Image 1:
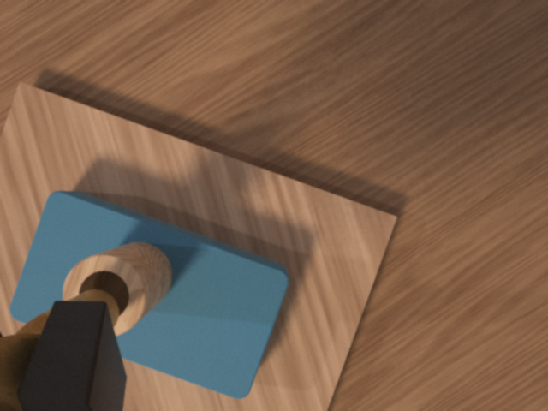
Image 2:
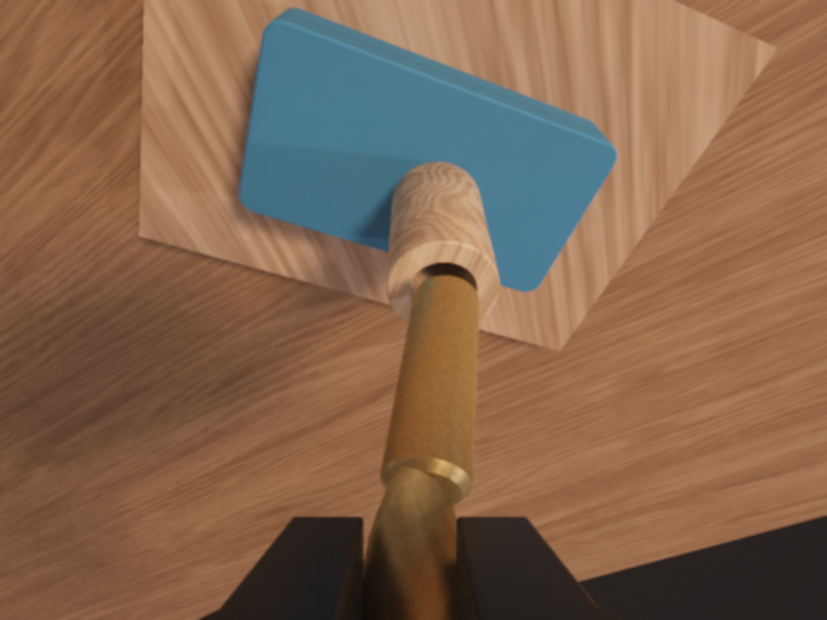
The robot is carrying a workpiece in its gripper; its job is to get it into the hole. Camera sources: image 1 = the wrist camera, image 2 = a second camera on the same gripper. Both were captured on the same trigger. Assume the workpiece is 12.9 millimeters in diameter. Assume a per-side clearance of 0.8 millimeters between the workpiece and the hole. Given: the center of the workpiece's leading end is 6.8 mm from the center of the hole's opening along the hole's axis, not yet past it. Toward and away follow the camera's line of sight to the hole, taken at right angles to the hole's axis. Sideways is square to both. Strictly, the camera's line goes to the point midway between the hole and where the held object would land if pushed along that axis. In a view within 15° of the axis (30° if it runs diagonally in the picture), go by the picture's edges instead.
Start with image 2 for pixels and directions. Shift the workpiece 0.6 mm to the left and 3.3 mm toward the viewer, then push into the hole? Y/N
No. That move goes the wrong way. Tilt the workpiece's tail end 7° to the right and 3° toward the viewer, pivoting on its leading end. Move the workpiece 0.6 mm to the left and 3.3 mm away from the viewer. Then guide it straight in.
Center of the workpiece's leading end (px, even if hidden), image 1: (95, 312)
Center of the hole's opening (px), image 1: (103, 296)
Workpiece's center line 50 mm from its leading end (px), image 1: (41, 352)
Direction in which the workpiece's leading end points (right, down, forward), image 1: [-0.12, 0.04, 0.99]
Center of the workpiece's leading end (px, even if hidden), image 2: (446, 297)
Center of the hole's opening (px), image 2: (443, 290)
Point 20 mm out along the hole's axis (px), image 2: (448, 356)
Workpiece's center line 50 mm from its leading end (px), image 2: (417, 558)
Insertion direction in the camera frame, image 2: [0.00, -0.62, 0.78]
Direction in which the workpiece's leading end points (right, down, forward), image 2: [0.12, -0.66, 0.74]
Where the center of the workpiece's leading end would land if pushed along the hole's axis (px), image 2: (444, 277)
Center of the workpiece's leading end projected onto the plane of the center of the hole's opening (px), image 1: (103, 307)
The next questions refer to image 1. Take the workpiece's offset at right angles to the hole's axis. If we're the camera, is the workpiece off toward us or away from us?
away from us
